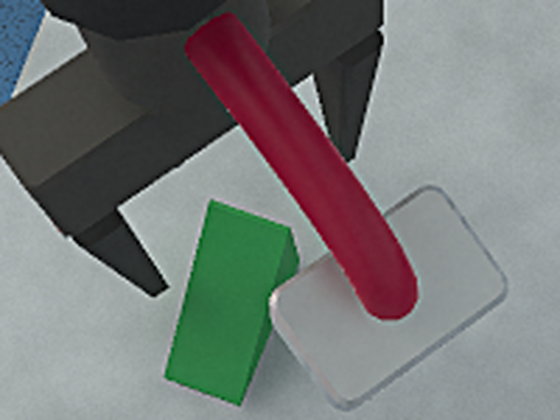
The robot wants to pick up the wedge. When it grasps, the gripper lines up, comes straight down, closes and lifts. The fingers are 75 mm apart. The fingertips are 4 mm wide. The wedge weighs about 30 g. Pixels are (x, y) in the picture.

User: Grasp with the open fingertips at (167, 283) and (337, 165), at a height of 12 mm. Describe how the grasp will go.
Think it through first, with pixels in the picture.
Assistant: Way in: clear.
The fingers overlap it by 23 mm from their tips.
They meet a corner or a slope.
That's too steep for friction to hold.
Answer: It slips out as the fingers close.
